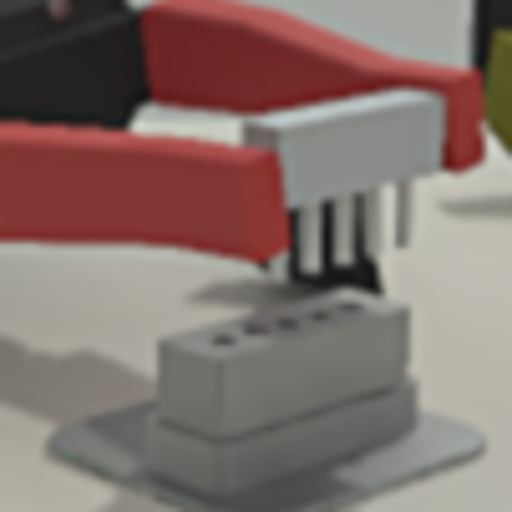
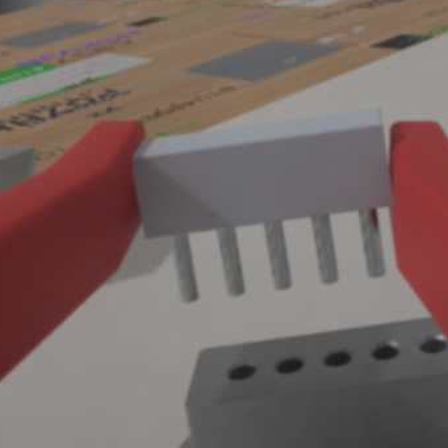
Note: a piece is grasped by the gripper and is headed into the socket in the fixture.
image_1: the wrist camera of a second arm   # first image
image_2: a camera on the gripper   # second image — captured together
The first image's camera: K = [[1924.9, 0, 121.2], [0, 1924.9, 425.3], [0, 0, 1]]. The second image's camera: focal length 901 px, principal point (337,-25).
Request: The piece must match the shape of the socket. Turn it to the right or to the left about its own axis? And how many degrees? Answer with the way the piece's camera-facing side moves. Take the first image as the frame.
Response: 0°
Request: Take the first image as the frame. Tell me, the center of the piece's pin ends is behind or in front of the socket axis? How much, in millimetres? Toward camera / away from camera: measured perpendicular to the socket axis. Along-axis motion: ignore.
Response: behind, 1.7 mm
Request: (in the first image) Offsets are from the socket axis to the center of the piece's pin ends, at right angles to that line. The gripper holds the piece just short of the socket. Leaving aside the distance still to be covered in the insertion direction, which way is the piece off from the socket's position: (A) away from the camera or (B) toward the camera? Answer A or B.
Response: A
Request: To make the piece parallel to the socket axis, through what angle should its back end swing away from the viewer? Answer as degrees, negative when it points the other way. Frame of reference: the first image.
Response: 0
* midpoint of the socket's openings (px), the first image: (287,322)
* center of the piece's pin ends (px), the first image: (342,261)
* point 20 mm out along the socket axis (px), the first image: (289,212)
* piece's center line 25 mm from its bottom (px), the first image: (345,121)
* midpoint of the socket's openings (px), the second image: (337,357)
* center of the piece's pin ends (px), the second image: (283,285)
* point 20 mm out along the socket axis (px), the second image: (319,243)
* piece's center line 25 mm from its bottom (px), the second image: (260,145)
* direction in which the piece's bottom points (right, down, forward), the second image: [0.14, 0.98, 0.14]
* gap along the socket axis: 10.9 mm
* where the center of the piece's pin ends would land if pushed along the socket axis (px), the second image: (293,344)
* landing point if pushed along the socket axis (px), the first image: (340,320)
